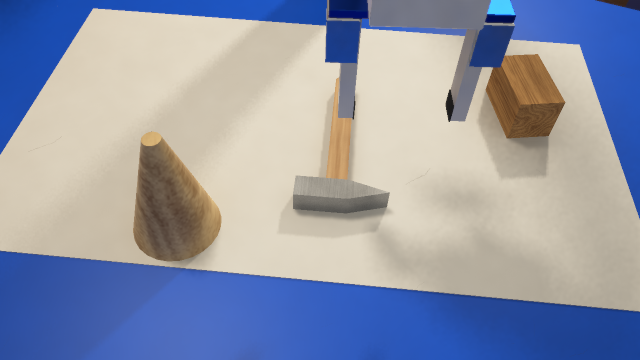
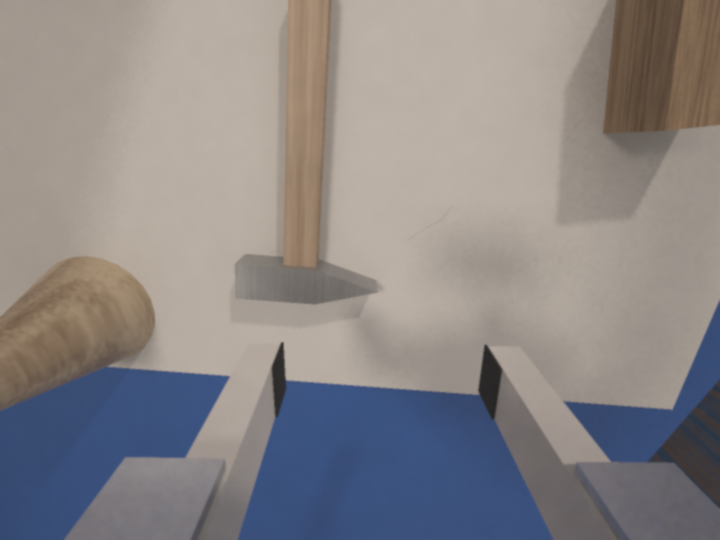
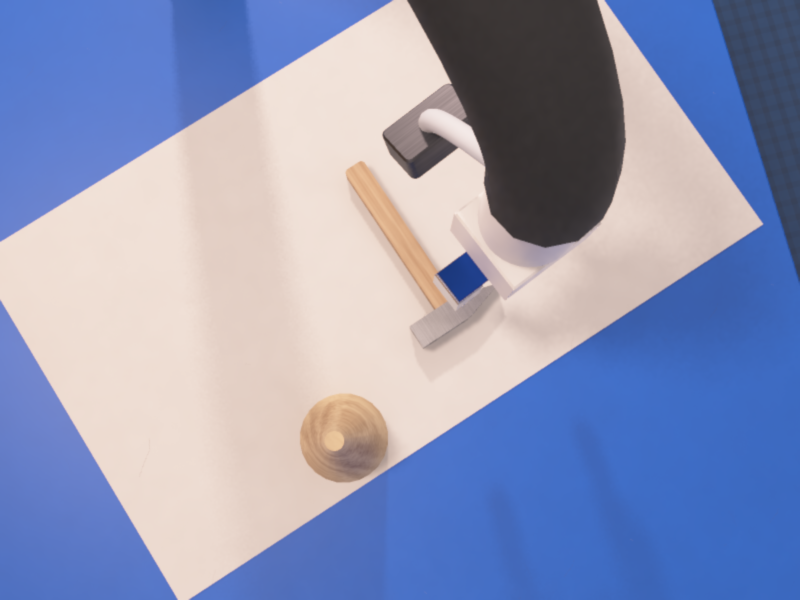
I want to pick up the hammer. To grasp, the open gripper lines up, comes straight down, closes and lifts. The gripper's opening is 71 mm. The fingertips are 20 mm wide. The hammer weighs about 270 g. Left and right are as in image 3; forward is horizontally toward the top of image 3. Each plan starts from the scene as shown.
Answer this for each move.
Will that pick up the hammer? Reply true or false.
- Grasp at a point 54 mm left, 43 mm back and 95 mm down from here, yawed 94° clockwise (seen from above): true
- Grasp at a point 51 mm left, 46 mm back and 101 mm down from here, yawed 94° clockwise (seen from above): true
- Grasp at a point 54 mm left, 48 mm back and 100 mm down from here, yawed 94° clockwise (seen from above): true
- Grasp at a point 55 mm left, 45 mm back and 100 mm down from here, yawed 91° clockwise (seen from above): true
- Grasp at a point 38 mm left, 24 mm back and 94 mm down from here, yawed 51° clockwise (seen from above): true
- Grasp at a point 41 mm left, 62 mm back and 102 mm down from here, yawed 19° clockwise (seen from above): false
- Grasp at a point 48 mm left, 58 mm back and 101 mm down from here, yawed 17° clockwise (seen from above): false
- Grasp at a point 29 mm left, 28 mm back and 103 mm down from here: false
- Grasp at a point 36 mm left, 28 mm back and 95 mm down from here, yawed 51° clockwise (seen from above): true
